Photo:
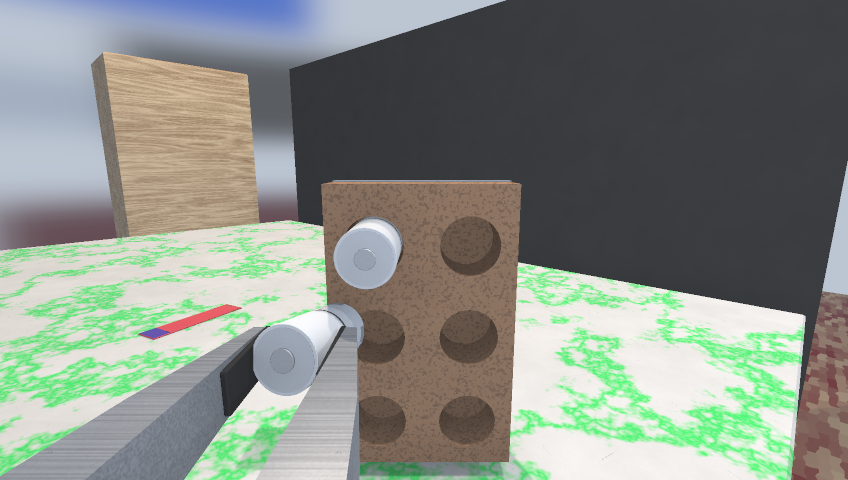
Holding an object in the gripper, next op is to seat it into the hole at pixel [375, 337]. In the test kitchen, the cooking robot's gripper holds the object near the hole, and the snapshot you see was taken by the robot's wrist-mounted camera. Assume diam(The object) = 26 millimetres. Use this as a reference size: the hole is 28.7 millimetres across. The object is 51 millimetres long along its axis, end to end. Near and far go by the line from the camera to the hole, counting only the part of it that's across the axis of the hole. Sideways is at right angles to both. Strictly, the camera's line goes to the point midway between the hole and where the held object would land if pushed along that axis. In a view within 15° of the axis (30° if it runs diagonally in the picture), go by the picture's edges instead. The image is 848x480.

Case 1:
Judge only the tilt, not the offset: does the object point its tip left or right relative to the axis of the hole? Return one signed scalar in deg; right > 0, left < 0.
14
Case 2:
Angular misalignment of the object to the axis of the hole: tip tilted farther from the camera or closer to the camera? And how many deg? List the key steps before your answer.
Tip at (338, 329)
50 mm back along its center line: (283, 360)
If it were straight, that would be at (308, 385)
The difference has a component of 12.2 px closer to the camera
At about 2.55 px/mm, that's 12.2 / 2.55 = 4.8 mm
Its tail end leans asin(4.8 / 50) = 6° that way, so its tip points farther from the camera
Answer: 6 degrees farther
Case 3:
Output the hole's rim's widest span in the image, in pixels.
58
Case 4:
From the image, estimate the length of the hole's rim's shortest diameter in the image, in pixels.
54
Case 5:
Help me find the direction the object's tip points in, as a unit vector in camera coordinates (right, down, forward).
[0.18, -0.01, 0.98]
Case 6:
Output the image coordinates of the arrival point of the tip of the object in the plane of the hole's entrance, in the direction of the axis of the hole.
(340, 325)
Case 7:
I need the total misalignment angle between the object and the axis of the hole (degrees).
15
